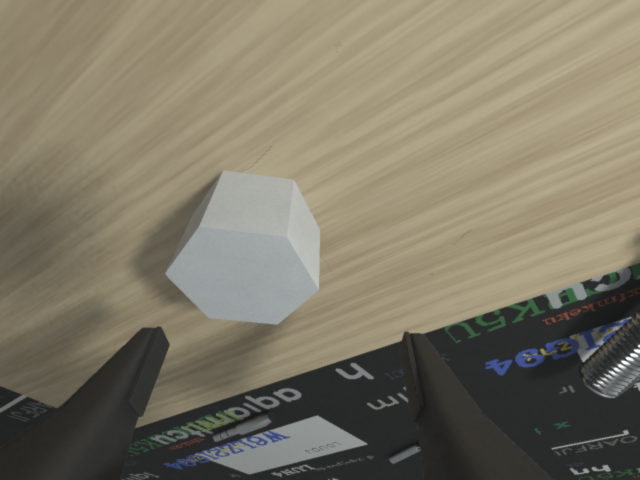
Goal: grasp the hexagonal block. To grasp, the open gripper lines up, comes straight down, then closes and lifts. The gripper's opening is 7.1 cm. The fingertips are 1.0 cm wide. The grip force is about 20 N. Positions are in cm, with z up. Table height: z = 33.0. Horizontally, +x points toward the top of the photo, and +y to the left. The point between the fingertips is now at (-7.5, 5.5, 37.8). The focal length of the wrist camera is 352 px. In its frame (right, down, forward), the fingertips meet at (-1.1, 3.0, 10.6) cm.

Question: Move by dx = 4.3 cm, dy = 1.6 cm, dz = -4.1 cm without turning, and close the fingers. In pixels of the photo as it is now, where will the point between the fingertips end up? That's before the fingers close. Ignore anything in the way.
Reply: (235, 144)

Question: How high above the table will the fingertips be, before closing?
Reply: 0.7 cm

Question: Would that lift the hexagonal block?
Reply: No.

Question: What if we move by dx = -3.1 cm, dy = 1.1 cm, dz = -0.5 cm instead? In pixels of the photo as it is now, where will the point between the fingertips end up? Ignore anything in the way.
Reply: (261, 373)

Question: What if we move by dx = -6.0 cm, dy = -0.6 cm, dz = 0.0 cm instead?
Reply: (309, 420)

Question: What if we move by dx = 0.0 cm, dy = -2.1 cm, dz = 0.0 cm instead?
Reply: (354, 338)

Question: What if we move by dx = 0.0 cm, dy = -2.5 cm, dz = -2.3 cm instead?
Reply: (362, 281)
